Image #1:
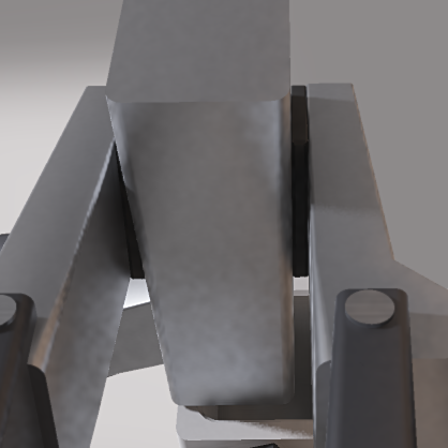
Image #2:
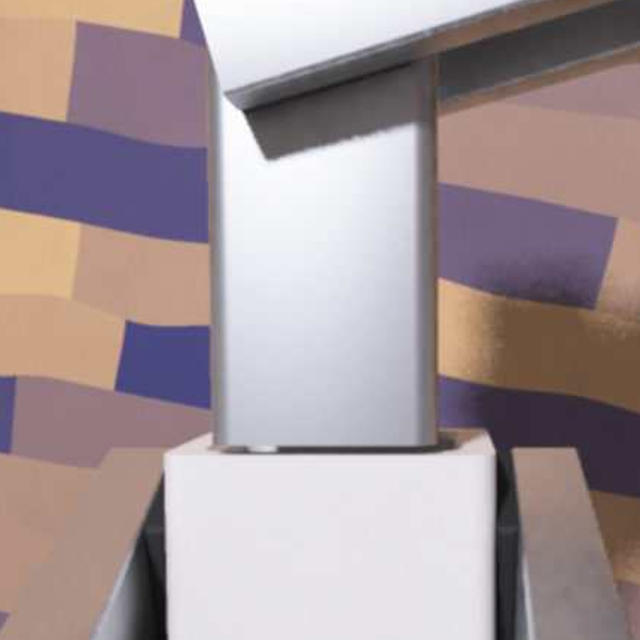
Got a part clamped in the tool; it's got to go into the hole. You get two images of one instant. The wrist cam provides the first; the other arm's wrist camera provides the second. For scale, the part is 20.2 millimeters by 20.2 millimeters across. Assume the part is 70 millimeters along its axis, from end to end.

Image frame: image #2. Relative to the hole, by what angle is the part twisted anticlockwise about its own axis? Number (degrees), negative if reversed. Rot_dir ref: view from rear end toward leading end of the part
0
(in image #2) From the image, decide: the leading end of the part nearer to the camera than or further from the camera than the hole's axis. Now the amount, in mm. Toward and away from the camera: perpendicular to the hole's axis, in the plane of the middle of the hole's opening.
6.1 mm nearer
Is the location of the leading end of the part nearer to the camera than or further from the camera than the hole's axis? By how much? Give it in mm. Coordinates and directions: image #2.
6.1 mm nearer
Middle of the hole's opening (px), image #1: (270, 352)
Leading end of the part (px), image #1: (234, 348)
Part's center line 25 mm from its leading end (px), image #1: (225, 263)
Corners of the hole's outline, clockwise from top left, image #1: (207, 294), (335, 293), (341, 416), (198, 418)
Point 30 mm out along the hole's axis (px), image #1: (265, 248)
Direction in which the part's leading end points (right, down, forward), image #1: [0.00, 0.72, 0.69]
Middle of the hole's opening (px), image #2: (341, 440)
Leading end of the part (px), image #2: (332, 436)
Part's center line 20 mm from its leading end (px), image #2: (331, 226)
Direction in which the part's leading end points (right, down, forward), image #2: [0.00, 1.00, 0.08]
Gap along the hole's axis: 1.0 mm
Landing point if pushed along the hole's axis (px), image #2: (333, 445)
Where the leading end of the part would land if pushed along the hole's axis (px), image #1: (234, 351)
